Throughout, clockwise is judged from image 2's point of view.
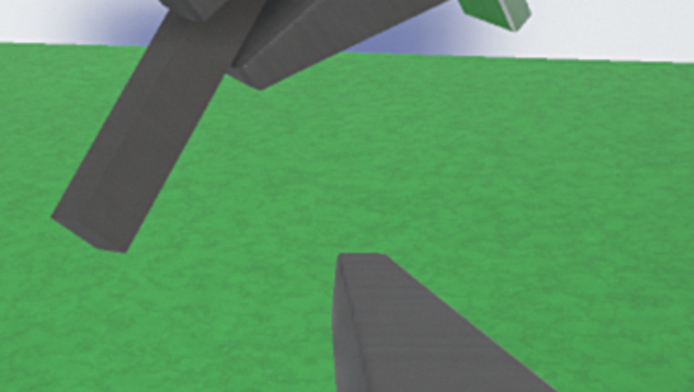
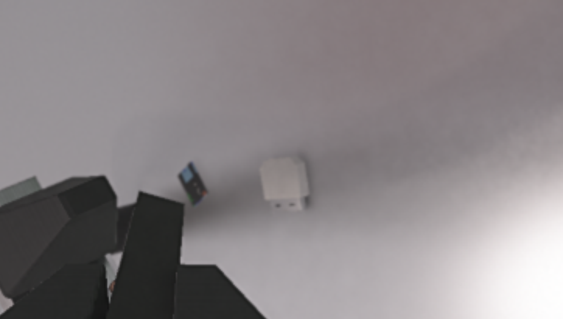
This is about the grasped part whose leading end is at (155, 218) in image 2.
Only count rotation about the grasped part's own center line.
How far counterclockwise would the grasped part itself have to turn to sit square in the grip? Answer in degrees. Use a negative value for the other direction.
+16
